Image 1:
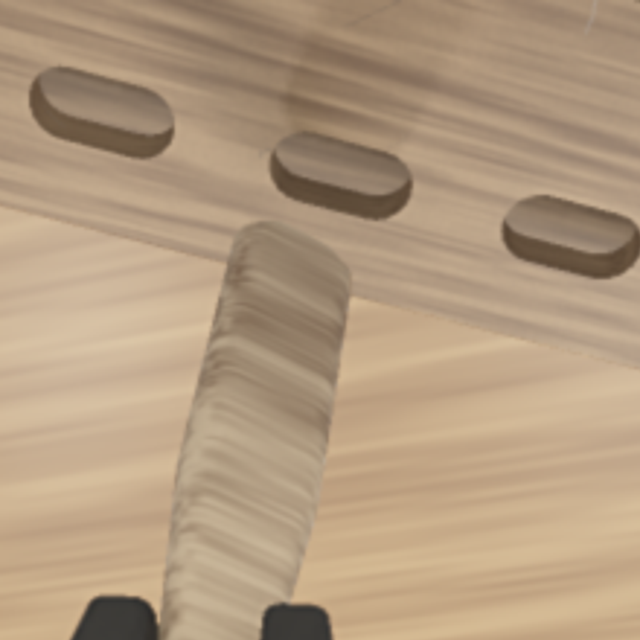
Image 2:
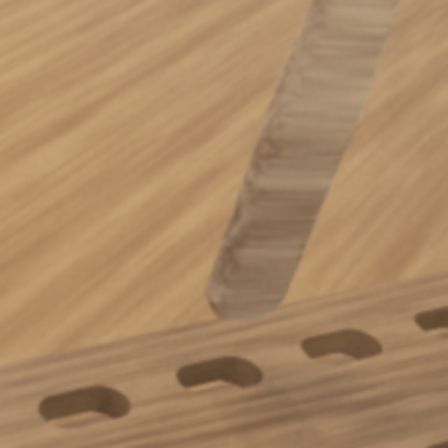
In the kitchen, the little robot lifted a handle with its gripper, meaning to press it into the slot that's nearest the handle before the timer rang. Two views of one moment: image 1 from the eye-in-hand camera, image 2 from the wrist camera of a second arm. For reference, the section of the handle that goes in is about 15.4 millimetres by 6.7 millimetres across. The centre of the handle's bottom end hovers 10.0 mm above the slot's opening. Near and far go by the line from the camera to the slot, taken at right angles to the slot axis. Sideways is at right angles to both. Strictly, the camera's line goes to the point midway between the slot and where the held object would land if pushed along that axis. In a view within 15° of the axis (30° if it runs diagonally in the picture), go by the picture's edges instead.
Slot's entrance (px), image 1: (340, 176)
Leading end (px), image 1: (296, 245)
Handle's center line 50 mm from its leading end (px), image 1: (241, 520)
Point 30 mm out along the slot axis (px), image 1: (323, 311)
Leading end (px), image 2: (236, 314)
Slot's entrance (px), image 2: (219, 375)
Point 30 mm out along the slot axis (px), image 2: (275, 235)
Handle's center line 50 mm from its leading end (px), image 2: (340, 40)
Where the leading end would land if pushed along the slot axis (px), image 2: (219, 356)
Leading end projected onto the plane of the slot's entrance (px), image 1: (303, 203)
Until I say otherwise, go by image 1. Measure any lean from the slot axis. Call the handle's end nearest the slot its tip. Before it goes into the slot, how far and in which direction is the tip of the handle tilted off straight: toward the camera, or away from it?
2° toward the camera
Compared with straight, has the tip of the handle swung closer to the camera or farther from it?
closer
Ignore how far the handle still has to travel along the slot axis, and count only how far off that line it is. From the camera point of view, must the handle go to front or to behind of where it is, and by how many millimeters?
To front, 4.3 mm
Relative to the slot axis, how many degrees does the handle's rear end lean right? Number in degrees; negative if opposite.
-1
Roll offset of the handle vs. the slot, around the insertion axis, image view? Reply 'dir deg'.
cw 14
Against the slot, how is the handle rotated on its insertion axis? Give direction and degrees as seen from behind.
Clockwise 14°
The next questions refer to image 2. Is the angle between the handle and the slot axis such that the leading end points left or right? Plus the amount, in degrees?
Right, 1 deg
